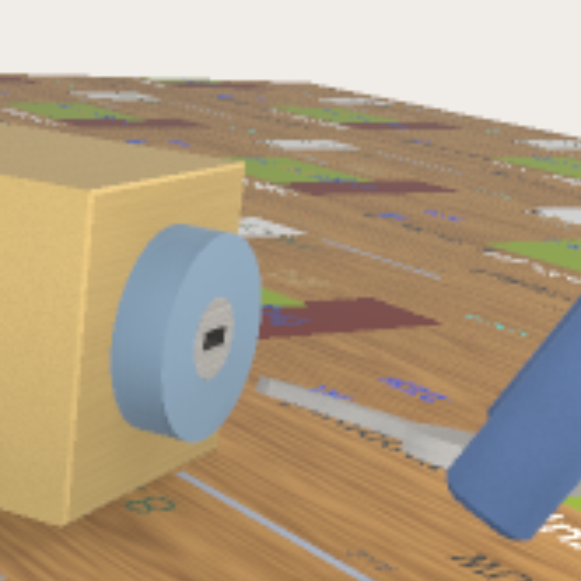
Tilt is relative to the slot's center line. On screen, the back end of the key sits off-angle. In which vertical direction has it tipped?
Down

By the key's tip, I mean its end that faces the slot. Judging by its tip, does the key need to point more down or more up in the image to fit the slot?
down

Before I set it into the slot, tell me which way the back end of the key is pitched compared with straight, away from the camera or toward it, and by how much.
Toward the camera by 15.7°

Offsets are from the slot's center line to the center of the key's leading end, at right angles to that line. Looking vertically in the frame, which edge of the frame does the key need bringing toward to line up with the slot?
The top edge

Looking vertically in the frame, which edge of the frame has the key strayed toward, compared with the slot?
The bottom edge

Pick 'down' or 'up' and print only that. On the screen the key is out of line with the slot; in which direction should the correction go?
up

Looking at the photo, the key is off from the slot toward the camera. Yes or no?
No

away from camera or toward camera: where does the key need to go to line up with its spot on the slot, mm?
toward camera, 14 mm
